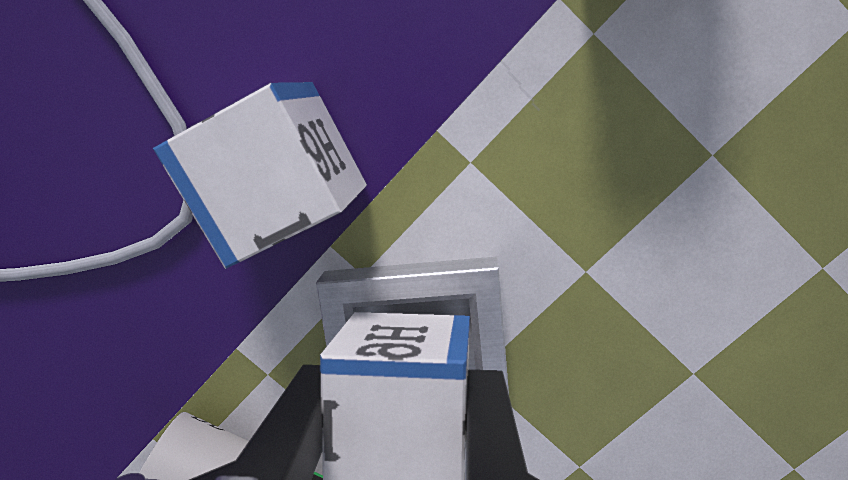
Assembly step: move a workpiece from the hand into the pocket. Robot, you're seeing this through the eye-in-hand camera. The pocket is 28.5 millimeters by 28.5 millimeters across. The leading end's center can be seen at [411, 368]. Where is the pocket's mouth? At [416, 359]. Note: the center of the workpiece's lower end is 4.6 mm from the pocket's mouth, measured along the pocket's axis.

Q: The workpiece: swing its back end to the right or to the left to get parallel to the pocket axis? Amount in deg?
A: Right, 3 degrees
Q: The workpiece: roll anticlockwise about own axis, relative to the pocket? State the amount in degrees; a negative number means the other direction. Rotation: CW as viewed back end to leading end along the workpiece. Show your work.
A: Across its leading end, its midline runs from [357, 366] to [466, 370]
Matched to the pocket, that would run from [358, 371] to [466, 365]
So it's rolled about 6° clockwise
Answer: -6
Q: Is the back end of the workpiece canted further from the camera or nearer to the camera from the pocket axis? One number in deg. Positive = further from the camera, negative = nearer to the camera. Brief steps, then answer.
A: Leading end at [411, 368]
30 mm back along its center line: [393, 425]
If it were straight, that would be at [397, 443]
The difference has a component of 16.2 px nearer to the camera
At about 4.63 px/mm, that's 16.2 / 4.63 = 3.5 mm
Its back end leans asin(3.5 / 30) = 7° that way, so its leading end points further from the camera
Answer: -7
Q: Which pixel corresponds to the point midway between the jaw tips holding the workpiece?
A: [401, 391]
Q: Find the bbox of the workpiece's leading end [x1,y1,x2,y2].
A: [357, 313, 467, 422]
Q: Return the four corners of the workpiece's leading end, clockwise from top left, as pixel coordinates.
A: [357, 313], [467, 317], [465, 422], [358, 417]
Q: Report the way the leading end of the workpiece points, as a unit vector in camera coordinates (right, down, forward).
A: [0.10, -0.14, 0.99]
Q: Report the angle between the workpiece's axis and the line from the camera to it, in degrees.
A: 21 degrees
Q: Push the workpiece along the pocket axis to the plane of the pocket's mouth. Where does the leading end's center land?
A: [413, 359]
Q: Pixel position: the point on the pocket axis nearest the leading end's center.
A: [414, 368]
